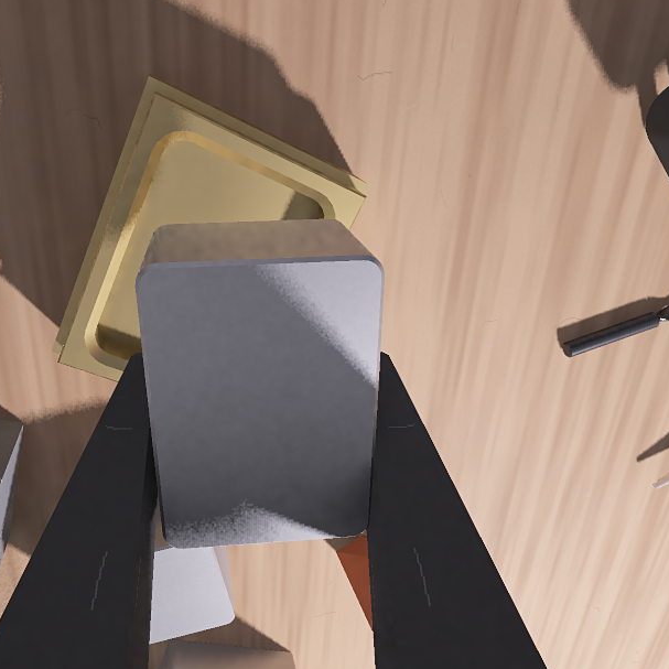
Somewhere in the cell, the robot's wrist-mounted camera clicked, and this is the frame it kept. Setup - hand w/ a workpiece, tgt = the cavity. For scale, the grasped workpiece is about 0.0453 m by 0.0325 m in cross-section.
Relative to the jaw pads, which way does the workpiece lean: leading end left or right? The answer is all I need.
Left
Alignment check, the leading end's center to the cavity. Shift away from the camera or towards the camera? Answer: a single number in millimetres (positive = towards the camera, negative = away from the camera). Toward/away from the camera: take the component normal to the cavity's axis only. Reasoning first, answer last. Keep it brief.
Leading end at (253, 348), cavity at (208, 282)
Gap along the axis ≈ 28.0 mm
Pushed straight in, it lands at (238, 296)
Its miss has a component of 20.4 px away from the camera
Scale that way ≈ 4.42 px/mm
Offset = 20.4 / 4.42 = 4.6 mm
So: 4.6
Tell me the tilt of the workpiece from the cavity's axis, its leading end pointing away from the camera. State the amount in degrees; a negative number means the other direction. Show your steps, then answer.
If it were straight, the workpiece would be seen about 25° from end-on
It's seen about 22° from end-on
Its back end leans 25 - 22 = 3° towards the camera, so its leading end points away from the camera
So: 3
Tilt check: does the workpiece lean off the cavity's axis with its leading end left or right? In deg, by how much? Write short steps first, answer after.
Leading end at (253, 348)
20 mm back along its center line: (262, 397)
If it were straight, that would be at (269, 402)
The difference has a component of 5.8 px left
At about 6.6 px/mm, that's 5.8 / 6.6 = 0.9 mm
Its back end leans asin(0.9 / 20) = 3° that way, so its leading end points right
So: Right, 3 degrees
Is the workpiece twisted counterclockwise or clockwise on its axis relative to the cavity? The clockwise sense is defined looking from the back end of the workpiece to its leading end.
Counterclockwise
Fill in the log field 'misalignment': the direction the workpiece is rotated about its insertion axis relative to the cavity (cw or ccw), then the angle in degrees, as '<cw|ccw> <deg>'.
ccw 26
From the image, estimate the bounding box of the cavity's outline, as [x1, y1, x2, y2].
[88, 132, 334, 402]
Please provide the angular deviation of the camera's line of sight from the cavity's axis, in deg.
19 degrees
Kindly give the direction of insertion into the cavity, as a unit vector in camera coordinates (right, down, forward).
[-0.15, -0.46, 0.88]
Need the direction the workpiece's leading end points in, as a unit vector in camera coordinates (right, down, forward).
[-0.09, -0.42, 0.90]
